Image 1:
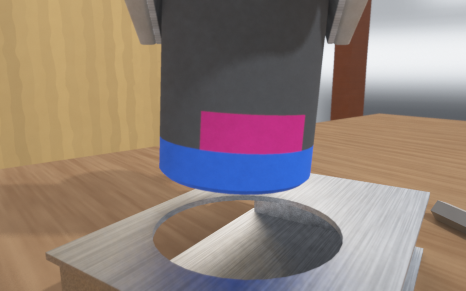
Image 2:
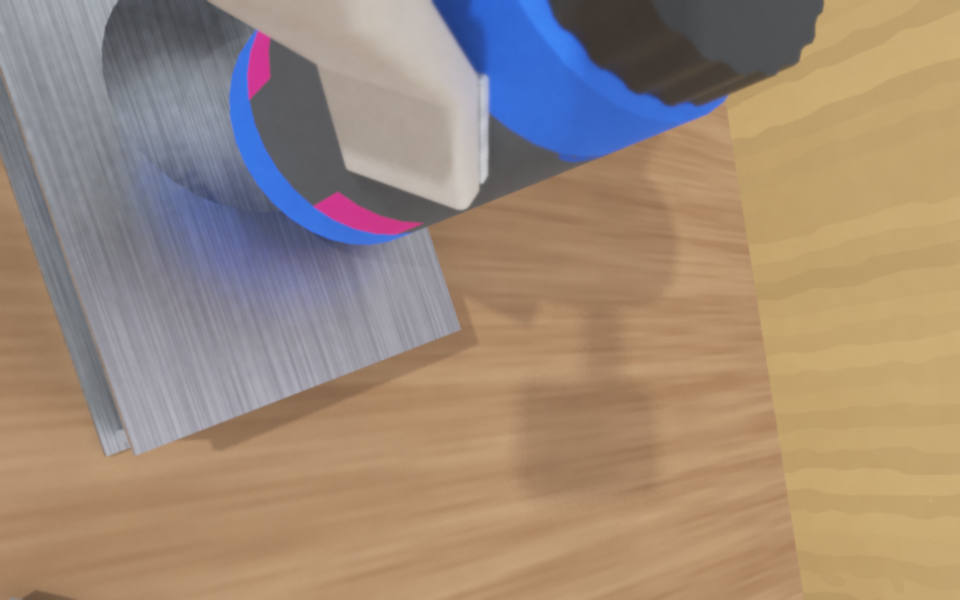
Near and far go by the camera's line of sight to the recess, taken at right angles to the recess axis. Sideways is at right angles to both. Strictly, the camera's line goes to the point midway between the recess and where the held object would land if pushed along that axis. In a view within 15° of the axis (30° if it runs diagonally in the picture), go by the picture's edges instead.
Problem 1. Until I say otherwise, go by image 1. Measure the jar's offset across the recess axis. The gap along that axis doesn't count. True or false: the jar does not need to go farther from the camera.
True

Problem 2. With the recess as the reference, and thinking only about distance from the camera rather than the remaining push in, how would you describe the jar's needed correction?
Closer to the camera

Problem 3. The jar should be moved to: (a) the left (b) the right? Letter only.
b

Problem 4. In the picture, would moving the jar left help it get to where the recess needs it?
No

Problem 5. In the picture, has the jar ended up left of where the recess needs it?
Yes

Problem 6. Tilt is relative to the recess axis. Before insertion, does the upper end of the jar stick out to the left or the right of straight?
right
